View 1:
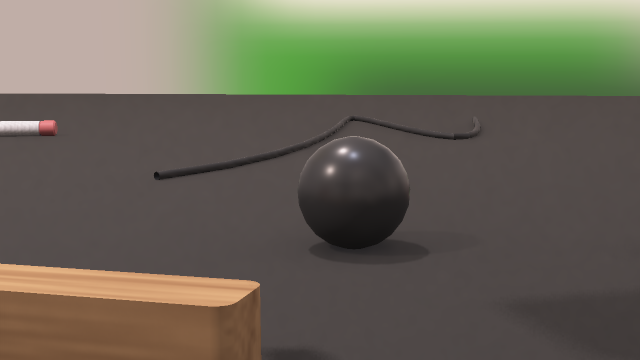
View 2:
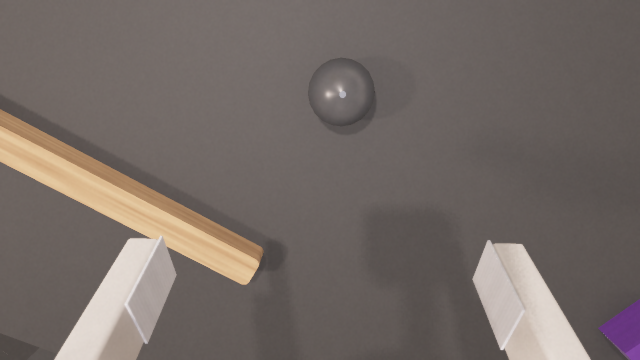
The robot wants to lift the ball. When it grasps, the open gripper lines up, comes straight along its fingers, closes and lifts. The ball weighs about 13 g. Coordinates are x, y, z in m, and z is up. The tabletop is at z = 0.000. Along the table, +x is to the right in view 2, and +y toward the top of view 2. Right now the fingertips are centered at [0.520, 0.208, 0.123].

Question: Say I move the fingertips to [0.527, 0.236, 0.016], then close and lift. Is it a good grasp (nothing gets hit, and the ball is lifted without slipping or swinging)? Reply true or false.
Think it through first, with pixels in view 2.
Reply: Open fingertips: [260, 111] and [415, 113]
Their height above the table: 0.016 m
Way in: clear.
The fingers overlap it by 0.014 m from their tips.
Width at the pads: 0.032 m
Once gripped, the pads press on it about 15° from head-on.
Weight: about 13 g
Center of mass: [341, 92]
The pads can hold that.
Answer: true

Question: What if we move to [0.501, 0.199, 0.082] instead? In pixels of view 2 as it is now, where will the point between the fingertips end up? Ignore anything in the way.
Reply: [272, 227]

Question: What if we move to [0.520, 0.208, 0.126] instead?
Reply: [323, 262]
